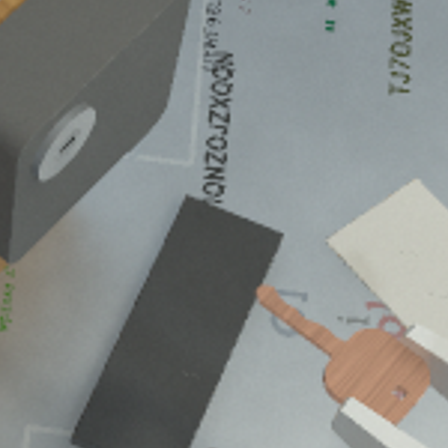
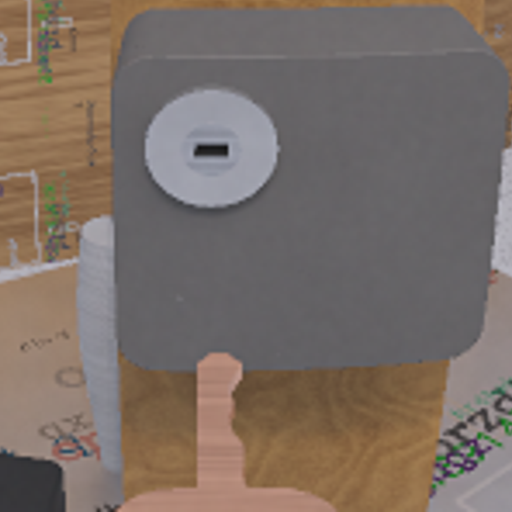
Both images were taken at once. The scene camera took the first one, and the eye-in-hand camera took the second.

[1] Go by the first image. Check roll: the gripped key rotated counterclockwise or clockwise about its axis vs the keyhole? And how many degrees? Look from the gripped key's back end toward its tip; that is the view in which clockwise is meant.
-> Can't tell exactly from this view: probably between 21 degrees clockwise and 8 degrees counterclockwise. A closer look or another angle would help.

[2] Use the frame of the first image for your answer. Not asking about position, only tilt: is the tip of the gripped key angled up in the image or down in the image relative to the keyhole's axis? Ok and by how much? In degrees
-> 0 degrees

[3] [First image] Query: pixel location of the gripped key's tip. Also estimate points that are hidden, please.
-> [258, 288]

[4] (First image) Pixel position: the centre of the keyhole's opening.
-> [67, 144]

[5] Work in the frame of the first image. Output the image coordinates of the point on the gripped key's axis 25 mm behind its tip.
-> [327, 340]

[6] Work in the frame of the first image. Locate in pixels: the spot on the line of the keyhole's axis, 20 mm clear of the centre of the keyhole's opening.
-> [117, 183]

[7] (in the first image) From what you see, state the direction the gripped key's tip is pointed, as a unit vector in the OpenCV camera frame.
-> [-0.73, -0.59, 0.34]

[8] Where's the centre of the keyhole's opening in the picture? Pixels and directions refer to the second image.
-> [211, 150]

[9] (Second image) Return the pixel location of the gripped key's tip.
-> [219, 359]

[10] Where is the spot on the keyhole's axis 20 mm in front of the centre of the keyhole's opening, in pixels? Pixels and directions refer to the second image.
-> [212, 193]

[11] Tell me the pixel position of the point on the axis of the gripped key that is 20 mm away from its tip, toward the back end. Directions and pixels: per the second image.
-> [222, 448]

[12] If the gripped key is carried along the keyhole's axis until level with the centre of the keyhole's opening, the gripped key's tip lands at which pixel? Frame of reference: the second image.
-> [212, 148]

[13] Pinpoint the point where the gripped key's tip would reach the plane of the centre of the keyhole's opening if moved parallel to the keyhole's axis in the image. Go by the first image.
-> [67, 144]
